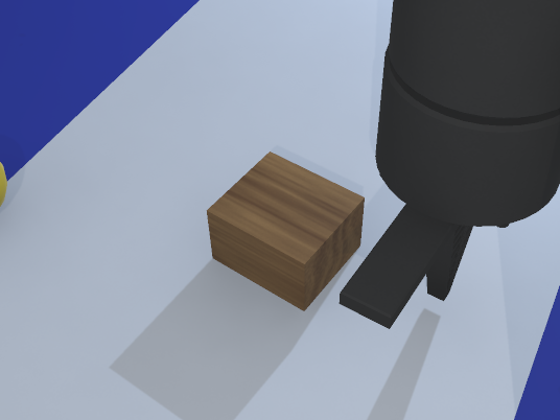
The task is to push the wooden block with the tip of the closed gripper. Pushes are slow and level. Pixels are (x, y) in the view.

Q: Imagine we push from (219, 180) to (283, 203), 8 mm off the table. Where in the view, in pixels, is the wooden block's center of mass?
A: (286, 228)

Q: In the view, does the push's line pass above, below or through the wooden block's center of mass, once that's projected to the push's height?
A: Above it

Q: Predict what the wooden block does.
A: It slides, and turns clockwise by about 15° (seen from above).
